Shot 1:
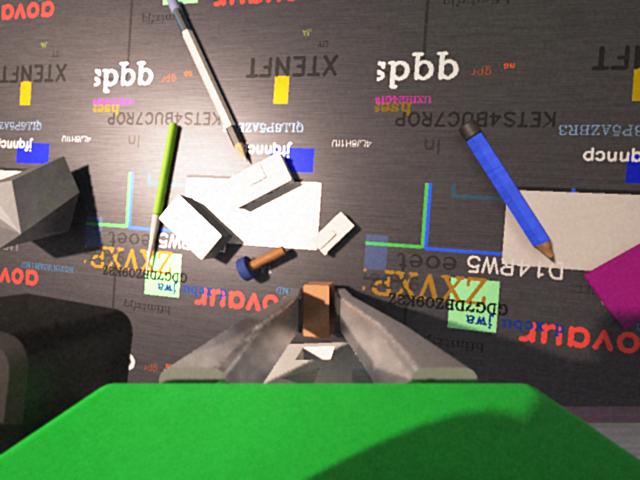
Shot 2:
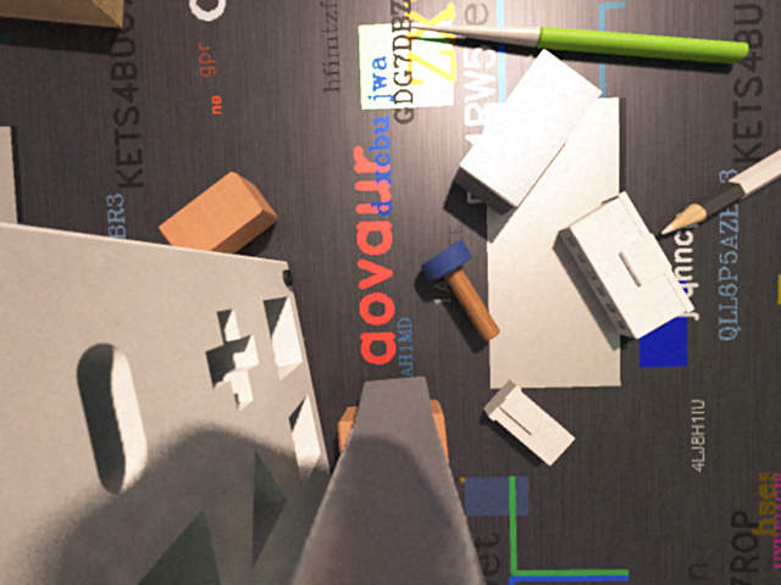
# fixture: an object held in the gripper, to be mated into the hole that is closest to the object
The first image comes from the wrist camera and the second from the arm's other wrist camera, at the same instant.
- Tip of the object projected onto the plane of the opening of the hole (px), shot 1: (321, 352)
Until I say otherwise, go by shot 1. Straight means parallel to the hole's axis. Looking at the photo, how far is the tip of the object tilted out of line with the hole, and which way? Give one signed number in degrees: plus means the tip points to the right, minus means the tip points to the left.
-5°
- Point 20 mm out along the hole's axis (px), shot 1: (312, 317)
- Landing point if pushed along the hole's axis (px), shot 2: (308, 446)
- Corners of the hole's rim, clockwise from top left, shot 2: (307, 393), (320, 453), (303, 489), (288, 417)
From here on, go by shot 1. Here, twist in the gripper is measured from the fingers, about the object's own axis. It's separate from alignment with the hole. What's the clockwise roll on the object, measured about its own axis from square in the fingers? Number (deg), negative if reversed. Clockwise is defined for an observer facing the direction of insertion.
14
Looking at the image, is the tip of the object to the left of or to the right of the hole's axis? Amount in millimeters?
Right, 3 mm
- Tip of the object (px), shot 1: (319, 333)
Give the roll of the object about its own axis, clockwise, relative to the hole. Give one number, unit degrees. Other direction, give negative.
5
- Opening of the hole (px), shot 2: (305, 437)
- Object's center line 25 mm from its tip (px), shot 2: (432, 432)
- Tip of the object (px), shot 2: (343, 440)
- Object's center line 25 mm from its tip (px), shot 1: (319, 289)
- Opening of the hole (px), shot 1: (315, 352)
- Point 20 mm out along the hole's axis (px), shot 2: (375, 424)
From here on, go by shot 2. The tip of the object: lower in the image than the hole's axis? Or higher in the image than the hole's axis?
Lower
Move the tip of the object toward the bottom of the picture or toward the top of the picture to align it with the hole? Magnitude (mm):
Up, 3 mm
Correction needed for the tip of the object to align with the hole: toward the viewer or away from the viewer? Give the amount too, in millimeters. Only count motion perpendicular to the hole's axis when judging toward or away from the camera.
Toward, 2 mm
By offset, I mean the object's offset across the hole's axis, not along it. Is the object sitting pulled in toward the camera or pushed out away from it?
Pushed out away from the camera, 2 mm.
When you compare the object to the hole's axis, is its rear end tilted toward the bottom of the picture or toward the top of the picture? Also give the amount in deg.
Down, 5°
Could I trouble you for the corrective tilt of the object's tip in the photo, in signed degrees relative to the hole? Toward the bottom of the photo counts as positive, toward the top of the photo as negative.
+5°
